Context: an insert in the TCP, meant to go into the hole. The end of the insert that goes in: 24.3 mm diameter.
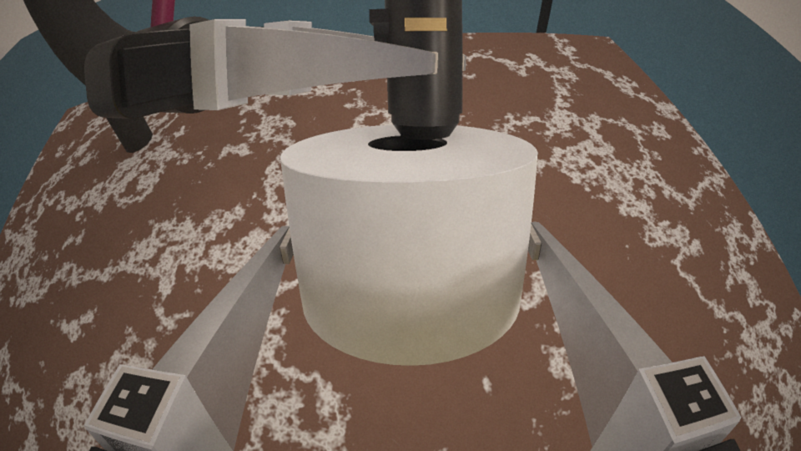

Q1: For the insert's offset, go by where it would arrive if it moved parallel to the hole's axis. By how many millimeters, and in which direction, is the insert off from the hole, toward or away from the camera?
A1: 12.5 mm away from the camera
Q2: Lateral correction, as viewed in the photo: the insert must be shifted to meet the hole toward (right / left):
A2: Left
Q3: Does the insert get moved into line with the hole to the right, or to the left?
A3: left
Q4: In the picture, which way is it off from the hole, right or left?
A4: right
